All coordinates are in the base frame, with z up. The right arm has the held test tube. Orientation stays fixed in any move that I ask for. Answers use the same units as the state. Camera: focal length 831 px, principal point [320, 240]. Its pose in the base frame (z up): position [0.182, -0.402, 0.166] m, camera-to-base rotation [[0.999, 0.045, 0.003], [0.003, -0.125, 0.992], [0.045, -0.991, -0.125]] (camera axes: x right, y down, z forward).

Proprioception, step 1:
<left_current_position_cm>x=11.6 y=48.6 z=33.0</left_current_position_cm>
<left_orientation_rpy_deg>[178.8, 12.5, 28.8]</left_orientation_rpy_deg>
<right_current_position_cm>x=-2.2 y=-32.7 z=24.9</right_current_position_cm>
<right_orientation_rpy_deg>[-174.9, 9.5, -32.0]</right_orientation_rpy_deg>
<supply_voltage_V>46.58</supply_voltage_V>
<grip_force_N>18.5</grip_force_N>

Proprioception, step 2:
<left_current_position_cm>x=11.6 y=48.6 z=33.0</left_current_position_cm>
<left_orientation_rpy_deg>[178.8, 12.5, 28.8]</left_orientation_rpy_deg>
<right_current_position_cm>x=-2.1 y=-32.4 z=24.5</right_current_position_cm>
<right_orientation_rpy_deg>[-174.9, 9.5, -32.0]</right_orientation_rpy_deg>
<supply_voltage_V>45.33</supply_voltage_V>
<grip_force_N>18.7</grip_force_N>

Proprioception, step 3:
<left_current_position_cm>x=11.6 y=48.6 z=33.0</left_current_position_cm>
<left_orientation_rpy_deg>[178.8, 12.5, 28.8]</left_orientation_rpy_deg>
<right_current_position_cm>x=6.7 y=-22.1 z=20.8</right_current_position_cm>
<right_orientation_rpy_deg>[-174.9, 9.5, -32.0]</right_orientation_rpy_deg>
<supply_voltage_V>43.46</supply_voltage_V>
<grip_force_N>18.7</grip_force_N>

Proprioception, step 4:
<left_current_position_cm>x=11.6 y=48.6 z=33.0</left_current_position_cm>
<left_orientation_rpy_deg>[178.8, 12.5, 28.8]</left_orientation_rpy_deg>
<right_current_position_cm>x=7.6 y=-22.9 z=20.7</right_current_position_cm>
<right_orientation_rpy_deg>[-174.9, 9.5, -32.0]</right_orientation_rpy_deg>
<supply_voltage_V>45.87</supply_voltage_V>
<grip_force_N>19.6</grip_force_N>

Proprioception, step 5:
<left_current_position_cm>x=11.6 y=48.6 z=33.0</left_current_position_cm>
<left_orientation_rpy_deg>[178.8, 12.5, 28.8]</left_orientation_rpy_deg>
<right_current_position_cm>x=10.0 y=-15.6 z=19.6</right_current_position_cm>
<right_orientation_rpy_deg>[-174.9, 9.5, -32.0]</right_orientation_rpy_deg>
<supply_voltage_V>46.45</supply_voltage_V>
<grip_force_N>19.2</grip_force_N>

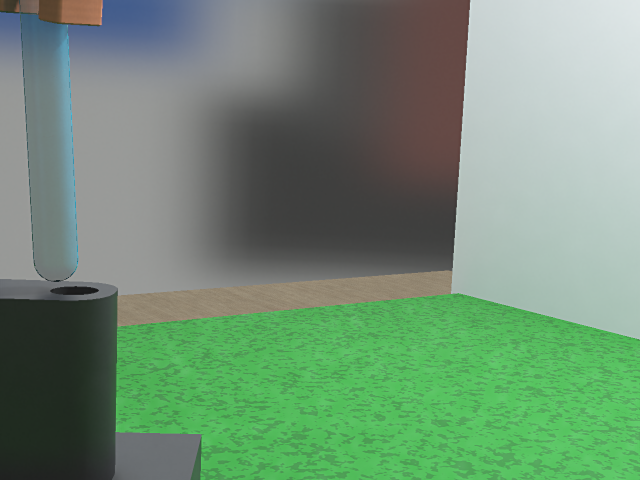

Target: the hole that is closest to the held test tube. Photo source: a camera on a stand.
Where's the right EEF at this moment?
x=10.0 y=-15.6 z=19.6
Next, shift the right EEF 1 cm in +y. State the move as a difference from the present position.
x=0.0 y=1.0 z=0.0
